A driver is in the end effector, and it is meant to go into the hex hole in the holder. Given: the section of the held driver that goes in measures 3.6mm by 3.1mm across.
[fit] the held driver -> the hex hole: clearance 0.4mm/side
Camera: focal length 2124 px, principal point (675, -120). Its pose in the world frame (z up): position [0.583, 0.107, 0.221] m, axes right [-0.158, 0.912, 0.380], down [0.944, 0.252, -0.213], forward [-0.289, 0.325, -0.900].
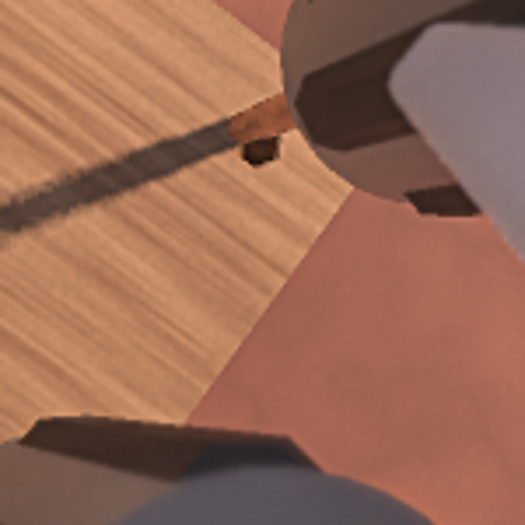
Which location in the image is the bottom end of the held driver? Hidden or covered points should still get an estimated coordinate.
(243, 128)

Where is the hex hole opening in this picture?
(257, 145)

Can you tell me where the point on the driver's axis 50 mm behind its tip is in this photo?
(360, 83)

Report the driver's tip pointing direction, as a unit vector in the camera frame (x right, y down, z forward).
[-0.37, 0.18, 0.91]

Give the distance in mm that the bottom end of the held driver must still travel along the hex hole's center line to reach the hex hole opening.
Hard to tell when looking along the axis: probably 0 to 16 mm. A look from the side would help.

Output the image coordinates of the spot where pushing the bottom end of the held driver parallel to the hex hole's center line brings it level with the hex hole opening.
(243, 128)

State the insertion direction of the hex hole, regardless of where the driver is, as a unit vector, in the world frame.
[0.00, 0.00, -1.00]

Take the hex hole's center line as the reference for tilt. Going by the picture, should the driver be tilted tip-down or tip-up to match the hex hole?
tip-down

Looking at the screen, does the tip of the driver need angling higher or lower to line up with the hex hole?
Lower

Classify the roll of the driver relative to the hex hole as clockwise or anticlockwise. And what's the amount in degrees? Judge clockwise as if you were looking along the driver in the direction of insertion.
clockwise, 4°

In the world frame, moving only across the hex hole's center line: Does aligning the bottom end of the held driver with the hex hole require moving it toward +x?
yes

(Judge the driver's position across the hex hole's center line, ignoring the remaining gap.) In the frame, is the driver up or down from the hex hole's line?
It's up from the line in the frame.

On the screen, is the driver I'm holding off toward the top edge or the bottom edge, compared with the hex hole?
top

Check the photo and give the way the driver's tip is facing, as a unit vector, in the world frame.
[-0.04, 0.00, -1.00]

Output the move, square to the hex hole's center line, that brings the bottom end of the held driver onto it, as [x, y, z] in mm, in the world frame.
[1.4, 1.8, 0.0]

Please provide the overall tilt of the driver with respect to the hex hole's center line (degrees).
2°
